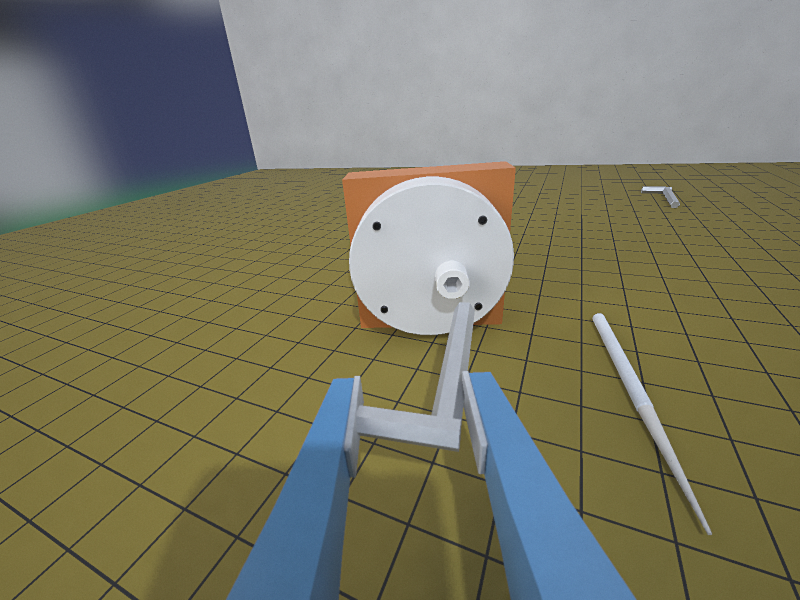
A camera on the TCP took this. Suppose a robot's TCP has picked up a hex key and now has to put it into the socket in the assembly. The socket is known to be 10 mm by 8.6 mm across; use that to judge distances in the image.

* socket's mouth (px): [452, 284]
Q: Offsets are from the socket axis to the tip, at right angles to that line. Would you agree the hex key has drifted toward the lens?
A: No
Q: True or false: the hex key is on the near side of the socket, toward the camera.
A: False
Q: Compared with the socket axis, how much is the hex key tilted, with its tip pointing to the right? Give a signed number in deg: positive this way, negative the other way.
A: +10.8
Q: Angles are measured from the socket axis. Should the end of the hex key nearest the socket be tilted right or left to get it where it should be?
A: left
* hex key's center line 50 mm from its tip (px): [452, 378]
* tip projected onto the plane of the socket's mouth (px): [459, 288]
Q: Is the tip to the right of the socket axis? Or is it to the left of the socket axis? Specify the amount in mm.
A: right, 2.9 mm
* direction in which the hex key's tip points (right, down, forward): [0.26, -0.47, 0.84]
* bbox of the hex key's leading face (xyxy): [456, 302, 472, 316]
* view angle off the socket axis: 26.4°
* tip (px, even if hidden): [464, 309]
